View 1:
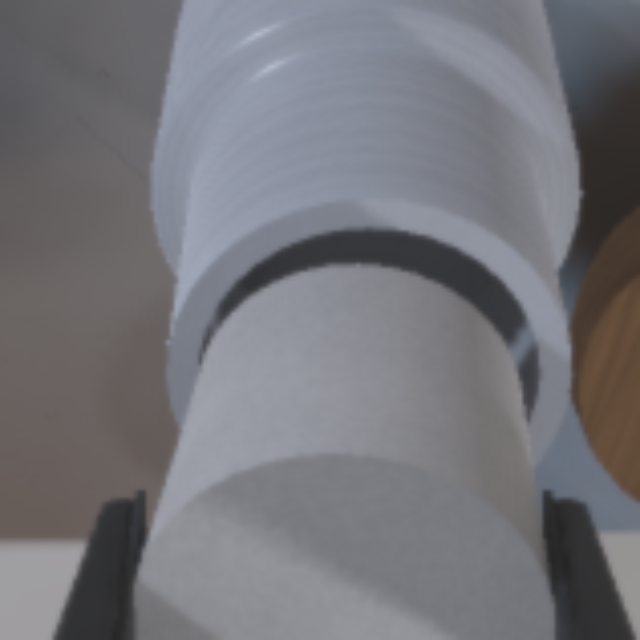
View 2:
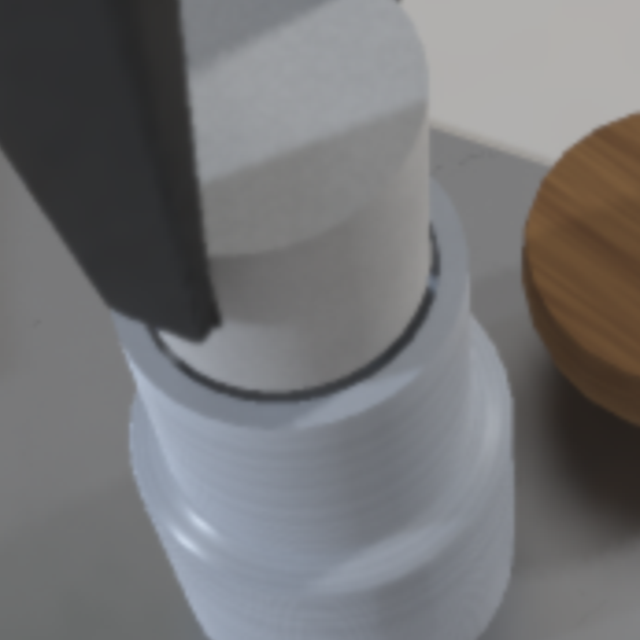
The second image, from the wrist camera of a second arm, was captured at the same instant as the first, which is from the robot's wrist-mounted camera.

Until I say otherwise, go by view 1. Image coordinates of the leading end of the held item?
[359, 404]
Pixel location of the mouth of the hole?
[369, 376]
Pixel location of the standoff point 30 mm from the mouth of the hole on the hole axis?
[373, 585]
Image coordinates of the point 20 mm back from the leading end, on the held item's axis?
[348, 542]
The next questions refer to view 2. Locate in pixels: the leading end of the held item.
[284, 260]
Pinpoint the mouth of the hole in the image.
[286, 268]
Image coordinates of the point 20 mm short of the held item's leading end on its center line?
[257, 156]
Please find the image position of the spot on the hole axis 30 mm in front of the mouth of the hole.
[251, 97]
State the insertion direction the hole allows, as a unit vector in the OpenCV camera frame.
[0.02, 0.47, 0.88]
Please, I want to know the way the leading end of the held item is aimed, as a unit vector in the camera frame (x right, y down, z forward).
[0.04, 0.43, 0.90]
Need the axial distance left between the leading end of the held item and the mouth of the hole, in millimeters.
3.5
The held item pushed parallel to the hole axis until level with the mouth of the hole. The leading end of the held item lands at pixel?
[288, 278]
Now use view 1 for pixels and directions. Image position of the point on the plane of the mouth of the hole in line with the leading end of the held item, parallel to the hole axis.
[358, 382]
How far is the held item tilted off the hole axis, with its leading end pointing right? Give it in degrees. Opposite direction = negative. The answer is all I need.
3
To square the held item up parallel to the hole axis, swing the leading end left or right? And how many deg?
3 degrees left
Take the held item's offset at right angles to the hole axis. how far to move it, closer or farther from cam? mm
closer, 0.7 mm
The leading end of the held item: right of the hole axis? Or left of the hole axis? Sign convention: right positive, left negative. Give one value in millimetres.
-1.0
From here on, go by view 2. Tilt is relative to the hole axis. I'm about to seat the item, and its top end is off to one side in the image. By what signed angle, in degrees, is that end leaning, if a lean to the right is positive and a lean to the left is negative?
-2°
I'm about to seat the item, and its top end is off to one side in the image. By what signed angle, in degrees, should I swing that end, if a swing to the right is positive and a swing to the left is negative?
2°
